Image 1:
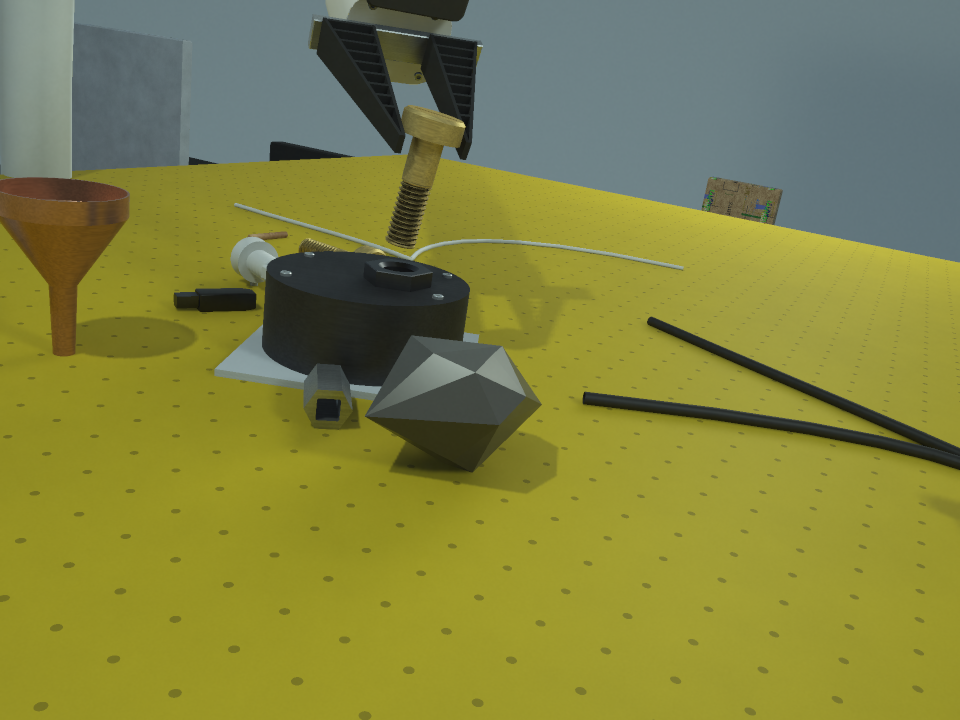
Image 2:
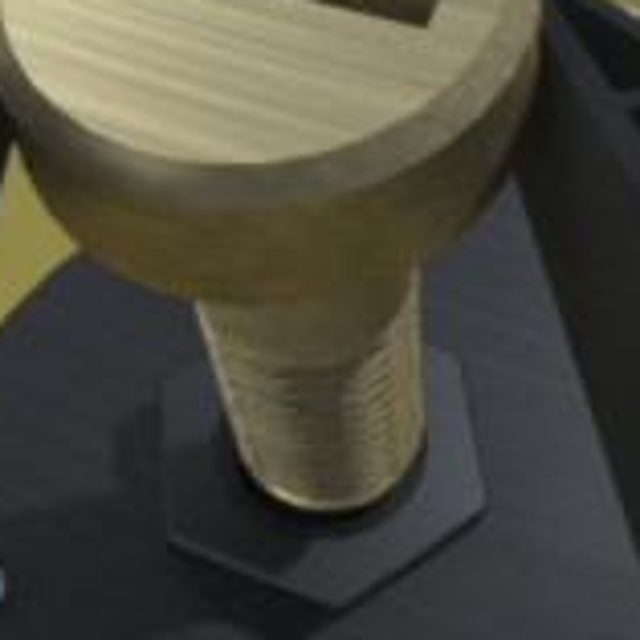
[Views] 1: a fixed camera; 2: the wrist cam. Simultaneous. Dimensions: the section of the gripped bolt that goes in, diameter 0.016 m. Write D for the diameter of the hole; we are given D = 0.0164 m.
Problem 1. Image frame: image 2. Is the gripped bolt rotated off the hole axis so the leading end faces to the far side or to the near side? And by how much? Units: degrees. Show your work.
Leading end at (330, 434)
50 mm back along its center line: (279, 124)
If it were straight, that would be at (396, 174)
The difference has a component of 31.2 px to the far side
At about 13.92 px/mm, that's 31.2 / 13.92 = 2.2 mm
Its upper end leans asin(2.2 / 50) = 3° that way, so its leading end points to the near side
Answer: near side, 3°
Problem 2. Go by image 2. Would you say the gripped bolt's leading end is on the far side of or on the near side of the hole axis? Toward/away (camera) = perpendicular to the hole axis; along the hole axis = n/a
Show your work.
Image 2: leading end at (330, 434), hole at (321, 445)
Image 1: leading end at (399, 243), hole at (398, 266)
Let g be the gap along the axis, d the offset away from image 2's camera, and s the offset to the right in image 2
s ≈ 0.6 mm
In image 2 it looks 1.2 mm out along the axis: 0.32 g + 0.95 d - 0.01 s = 1.2
In image 1 it looks 11.5 mm out along the axis: 0.97 g - 0.23 d - 0.01 s = 11.5
Solving: g = 11.3 mm, d = -2.5 mm
Answer: near side
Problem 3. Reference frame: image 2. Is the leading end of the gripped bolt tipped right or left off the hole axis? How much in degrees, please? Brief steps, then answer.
Leading end at (330, 434)
50 mm back along its center line: (279, 124)
If it were straight, that would be at (396, 174)
The difference has a component of 126.8 px left
At about 16.8 px/mm, that's 126.8 / 16.8 = 7.5 mm
Its upper end leans asin(7.5 / 50) = 9° that way, so its leading end points right
Answer: right, 9°
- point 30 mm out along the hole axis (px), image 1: (405, 207)
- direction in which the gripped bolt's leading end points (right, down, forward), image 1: [-0.29, 0.90, 0.33]
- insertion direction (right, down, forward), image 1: [-0.14, 0.94, 0.32]
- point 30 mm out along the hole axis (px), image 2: (349, 333)
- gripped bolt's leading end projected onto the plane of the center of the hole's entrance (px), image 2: (321, 469)
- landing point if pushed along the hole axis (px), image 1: (397, 265)
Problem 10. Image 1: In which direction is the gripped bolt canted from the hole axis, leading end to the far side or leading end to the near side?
far side
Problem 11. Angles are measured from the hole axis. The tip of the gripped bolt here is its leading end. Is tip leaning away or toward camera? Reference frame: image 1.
away
